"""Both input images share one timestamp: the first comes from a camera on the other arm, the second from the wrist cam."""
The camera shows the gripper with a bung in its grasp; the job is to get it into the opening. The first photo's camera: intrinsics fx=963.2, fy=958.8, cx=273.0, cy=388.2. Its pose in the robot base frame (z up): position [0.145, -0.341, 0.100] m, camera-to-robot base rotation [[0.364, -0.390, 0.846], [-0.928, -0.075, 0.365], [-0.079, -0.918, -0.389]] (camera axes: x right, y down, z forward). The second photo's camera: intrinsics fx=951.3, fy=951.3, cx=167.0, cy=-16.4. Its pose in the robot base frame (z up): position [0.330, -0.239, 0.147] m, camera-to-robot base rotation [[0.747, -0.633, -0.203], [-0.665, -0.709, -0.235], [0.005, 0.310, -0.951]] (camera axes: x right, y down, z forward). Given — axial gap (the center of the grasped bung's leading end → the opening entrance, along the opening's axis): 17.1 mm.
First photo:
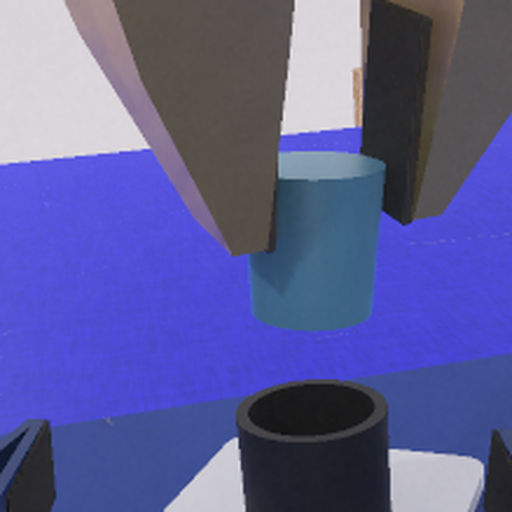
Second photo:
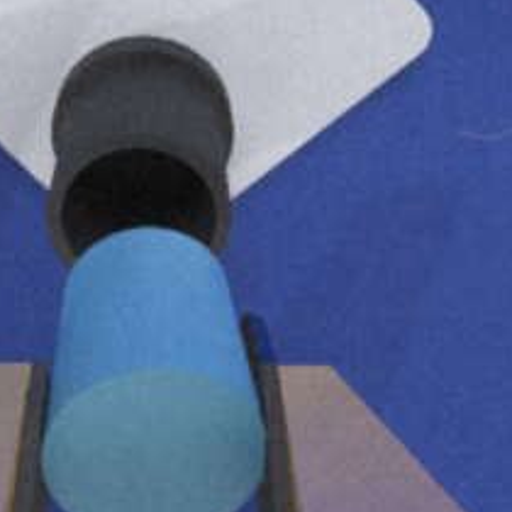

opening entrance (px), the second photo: [138, 217]
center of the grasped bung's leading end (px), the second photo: [146, 296]
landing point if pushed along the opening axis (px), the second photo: [148, 217]
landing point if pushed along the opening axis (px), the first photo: [318, 406]
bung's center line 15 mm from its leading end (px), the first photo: [312, 217]
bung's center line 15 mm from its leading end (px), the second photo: [151, 392]
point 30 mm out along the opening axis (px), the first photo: [298, 232]
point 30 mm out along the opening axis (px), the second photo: [132, 372]
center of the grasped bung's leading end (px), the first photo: [311, 309]

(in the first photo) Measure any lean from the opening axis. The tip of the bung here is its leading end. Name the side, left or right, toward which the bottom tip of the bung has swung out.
left

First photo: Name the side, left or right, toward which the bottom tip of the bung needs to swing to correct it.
right
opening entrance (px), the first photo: [311, 408]
